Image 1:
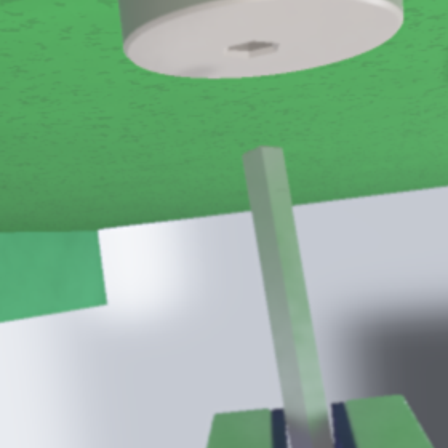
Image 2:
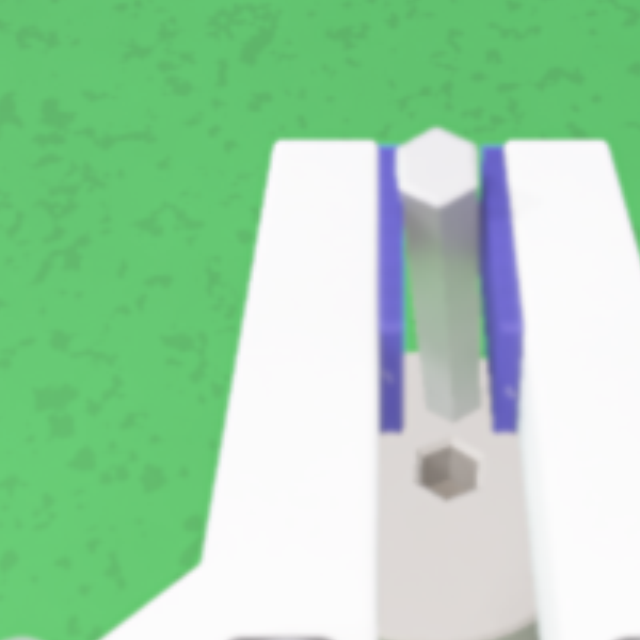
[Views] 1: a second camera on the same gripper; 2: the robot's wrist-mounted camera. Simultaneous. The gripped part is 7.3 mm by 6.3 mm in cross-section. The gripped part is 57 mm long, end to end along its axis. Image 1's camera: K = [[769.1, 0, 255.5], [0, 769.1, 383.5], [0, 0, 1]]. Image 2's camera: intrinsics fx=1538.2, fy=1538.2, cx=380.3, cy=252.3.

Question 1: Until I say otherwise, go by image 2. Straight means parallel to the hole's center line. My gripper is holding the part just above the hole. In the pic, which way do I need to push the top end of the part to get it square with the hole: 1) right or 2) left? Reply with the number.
1
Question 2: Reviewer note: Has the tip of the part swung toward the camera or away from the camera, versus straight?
The tip has swung 16.6° away from the camera.
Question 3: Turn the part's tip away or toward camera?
toward
